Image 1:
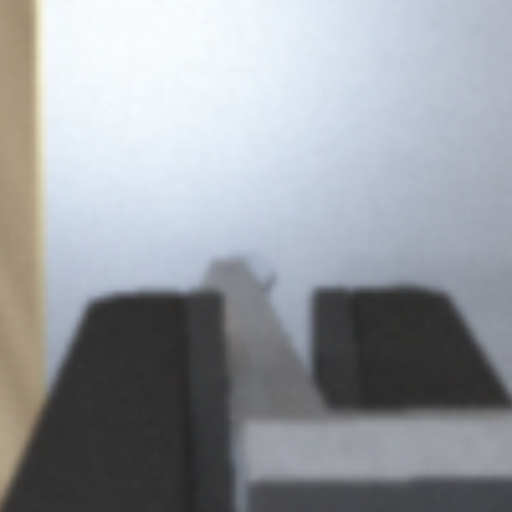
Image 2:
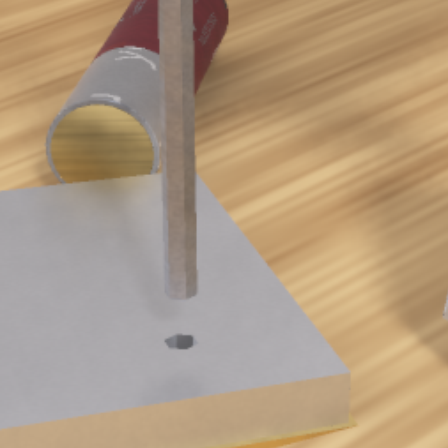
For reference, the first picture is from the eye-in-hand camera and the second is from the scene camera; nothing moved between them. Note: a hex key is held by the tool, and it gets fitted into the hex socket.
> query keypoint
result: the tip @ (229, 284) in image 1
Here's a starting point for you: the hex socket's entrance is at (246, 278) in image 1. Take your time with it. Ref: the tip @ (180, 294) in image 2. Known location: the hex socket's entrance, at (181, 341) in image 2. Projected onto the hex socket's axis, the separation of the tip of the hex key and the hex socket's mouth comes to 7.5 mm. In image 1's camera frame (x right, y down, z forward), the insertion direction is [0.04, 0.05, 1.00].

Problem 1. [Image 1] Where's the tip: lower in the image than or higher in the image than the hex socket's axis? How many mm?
1 mm higher

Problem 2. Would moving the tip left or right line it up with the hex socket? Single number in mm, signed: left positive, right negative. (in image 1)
-2

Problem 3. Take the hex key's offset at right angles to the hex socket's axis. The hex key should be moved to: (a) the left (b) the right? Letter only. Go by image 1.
b

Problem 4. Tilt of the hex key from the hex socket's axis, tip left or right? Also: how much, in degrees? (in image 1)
0 deg

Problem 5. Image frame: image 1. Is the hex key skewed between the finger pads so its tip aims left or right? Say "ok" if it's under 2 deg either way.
ok

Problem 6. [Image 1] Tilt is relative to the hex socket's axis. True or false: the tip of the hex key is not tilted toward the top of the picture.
True

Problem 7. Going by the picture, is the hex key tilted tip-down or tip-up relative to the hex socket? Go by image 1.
tip-down
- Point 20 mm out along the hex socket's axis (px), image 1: (262, 318)
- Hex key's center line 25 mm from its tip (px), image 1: (247, 327)
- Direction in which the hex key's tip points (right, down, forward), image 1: [0.04, 0.07, 1.00]
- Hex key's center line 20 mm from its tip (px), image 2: (178, 147)
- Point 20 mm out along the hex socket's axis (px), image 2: (182, 197)
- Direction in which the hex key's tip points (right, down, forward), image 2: [-0.03, 0.95, 0.32]
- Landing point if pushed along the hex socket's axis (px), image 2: (180, 347)
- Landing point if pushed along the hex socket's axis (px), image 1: (225, 270)

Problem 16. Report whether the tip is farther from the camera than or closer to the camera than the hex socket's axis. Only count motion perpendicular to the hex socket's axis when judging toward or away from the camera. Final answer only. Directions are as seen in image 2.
Closer

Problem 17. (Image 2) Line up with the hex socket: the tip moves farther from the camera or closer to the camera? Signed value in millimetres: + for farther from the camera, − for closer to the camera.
2

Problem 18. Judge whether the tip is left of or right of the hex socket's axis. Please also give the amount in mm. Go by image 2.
0 mm

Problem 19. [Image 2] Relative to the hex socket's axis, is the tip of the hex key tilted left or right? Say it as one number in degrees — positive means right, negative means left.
1
